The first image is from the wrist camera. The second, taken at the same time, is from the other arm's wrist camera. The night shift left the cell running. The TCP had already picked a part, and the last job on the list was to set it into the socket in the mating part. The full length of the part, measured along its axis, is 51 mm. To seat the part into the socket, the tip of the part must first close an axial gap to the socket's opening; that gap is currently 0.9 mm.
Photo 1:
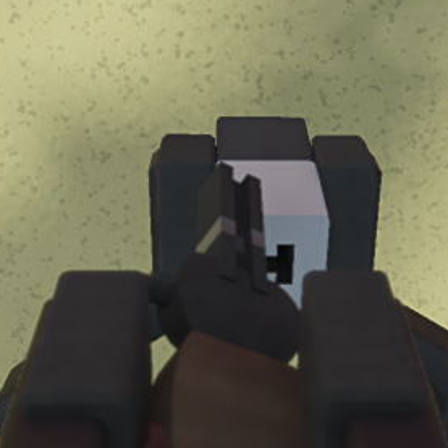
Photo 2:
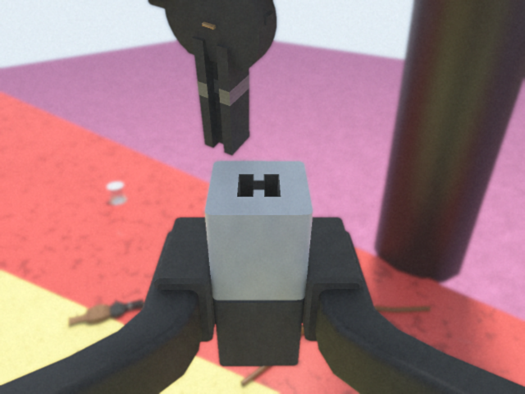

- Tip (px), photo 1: [229, 184]
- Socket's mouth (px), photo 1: [270, 264]
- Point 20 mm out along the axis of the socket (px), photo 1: [280, 378]
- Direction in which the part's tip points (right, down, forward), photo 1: [-0.05, -0.67, 0.74]
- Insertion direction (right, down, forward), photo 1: [-0.05, -0.48, 0.87]
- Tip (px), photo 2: [227, 141]
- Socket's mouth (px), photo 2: [258, 185]
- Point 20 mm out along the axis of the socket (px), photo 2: [258, 17]
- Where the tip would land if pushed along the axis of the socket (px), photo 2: [227, 147]
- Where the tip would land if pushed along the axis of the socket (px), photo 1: [229, 181]
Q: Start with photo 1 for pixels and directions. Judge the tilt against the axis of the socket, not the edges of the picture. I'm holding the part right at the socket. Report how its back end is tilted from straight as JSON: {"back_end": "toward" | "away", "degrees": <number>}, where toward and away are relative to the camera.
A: {"back_end": "away", "degrees": 13.5}
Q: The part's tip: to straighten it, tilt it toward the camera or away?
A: Away, by 13.5°.
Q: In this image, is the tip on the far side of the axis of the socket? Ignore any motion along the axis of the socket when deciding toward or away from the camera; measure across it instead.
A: No
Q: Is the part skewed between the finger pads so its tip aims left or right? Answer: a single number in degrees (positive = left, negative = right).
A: 0.6
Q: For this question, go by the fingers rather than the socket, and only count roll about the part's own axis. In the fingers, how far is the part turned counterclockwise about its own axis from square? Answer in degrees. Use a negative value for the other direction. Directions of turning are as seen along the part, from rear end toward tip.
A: -29.9
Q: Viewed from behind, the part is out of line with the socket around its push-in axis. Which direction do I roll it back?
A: Counterclockwise
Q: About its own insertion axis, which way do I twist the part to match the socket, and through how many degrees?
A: Counterclockwise, through 29.8 degrees.
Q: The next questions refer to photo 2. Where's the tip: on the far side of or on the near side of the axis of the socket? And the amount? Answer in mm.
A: Far side, 11 mm
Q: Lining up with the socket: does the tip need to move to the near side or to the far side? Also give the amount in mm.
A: Near side, 11 mm
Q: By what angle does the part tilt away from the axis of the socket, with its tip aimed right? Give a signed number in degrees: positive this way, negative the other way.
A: 0.0
